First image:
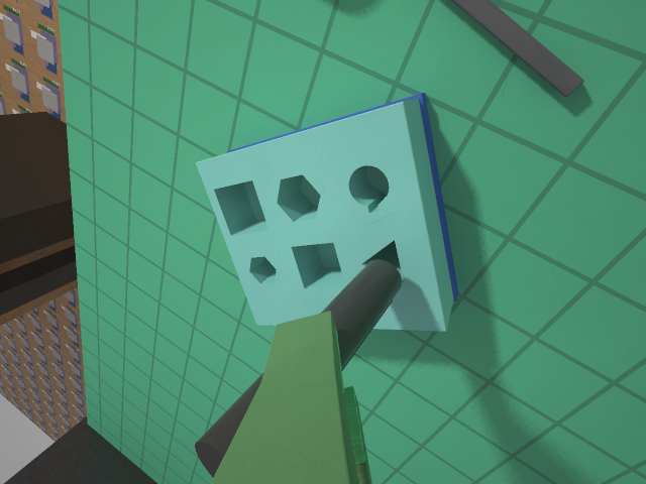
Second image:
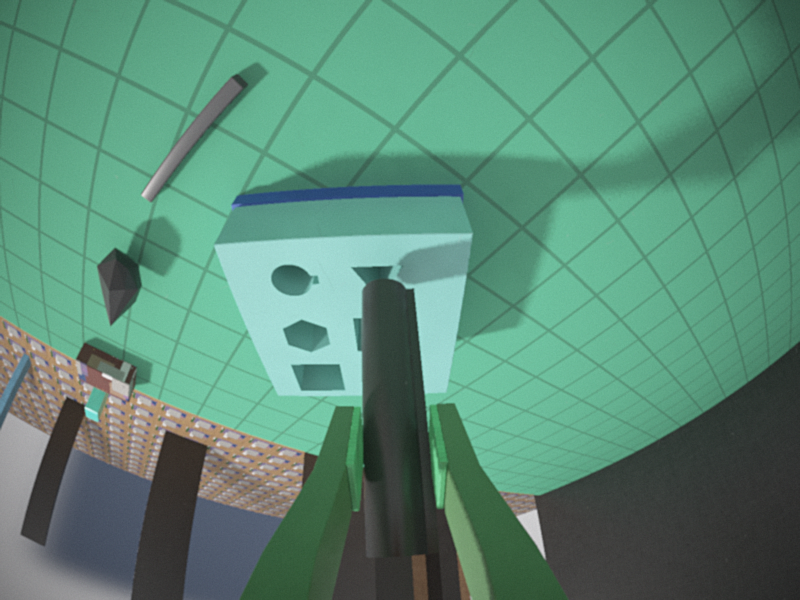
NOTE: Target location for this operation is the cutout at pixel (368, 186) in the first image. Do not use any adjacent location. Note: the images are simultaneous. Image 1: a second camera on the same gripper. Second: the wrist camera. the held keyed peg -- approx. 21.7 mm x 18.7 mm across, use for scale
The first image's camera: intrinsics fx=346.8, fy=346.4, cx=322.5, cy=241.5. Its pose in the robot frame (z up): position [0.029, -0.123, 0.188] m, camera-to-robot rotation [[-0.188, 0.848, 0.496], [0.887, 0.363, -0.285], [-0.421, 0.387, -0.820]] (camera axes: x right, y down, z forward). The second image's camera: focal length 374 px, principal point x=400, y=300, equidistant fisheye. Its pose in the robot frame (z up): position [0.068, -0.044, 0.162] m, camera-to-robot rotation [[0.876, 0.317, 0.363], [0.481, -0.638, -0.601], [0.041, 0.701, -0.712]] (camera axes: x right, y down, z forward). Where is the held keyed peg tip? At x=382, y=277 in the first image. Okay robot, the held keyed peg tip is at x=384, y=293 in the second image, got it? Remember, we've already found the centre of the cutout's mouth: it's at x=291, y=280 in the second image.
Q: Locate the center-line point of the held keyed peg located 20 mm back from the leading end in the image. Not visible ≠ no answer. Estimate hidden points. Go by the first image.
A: x=363, y=300
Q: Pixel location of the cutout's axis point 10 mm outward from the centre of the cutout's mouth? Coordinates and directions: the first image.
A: x=361, y=192
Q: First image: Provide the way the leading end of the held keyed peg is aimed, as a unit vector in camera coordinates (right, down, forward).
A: [0.54, -0.41, 0.74]
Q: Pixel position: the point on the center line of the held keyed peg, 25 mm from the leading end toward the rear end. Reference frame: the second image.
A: x=386, y=345
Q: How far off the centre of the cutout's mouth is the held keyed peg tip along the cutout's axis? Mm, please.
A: 10.5 mm
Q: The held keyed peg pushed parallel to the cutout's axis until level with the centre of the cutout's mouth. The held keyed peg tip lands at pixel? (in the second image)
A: x=383, y=276
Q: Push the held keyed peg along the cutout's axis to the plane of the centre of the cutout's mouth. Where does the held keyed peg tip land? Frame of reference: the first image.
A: x=388, y=267
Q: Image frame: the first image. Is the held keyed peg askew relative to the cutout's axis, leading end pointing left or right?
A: right
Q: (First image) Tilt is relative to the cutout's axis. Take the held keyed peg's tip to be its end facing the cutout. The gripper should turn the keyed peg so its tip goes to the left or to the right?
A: So the tip goes to the left.
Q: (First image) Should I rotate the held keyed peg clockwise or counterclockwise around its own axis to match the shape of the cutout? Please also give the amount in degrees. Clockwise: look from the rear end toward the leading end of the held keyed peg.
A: 0 degrees
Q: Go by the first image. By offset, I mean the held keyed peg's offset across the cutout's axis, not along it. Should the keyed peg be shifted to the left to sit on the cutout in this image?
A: Yes
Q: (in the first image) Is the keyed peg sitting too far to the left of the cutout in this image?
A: No
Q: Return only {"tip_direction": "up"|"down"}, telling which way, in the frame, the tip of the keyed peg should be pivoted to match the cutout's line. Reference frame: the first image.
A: {"tip_direction": "down"}
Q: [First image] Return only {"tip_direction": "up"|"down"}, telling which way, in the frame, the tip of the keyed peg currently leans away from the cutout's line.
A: {"tip_direction": "up"}
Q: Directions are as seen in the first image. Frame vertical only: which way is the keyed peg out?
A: Toward the bottom
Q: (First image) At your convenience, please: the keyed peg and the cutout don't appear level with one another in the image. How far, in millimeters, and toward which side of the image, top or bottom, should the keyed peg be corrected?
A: Toward the top, 39.1 mm
